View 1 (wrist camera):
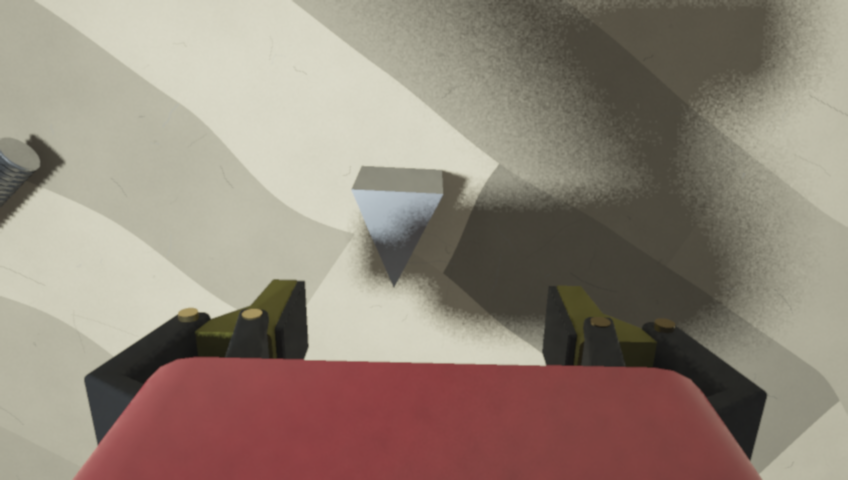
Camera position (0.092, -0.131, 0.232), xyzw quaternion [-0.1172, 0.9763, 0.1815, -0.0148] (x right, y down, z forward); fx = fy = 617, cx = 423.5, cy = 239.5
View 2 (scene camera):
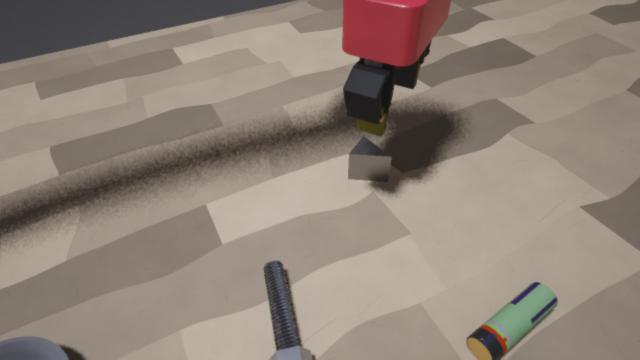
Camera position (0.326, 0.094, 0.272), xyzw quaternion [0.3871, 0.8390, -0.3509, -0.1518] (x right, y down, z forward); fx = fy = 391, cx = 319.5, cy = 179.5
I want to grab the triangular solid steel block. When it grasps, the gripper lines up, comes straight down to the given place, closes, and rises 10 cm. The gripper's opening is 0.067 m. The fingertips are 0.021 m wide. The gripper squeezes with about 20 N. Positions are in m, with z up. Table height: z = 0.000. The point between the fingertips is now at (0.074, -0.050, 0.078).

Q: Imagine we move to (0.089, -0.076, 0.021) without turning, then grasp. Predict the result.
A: It's held firmly, and lifts cleanly.

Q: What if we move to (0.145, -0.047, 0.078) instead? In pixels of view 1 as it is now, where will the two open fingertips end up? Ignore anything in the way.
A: (52, 266) and (295, 272)

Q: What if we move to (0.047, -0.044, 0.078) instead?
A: (397, 351) and (629, 356)

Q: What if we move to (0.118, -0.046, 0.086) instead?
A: (135, 306) and (386, 312)

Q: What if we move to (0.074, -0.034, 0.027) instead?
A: (326, 287) and (508, 292)

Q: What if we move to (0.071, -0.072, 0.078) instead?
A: (333, 247) and (580, 253)

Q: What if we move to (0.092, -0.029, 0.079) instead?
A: (235, 364) and (465, 370)

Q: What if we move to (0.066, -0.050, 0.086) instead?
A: (331, 335) and (578, 341)
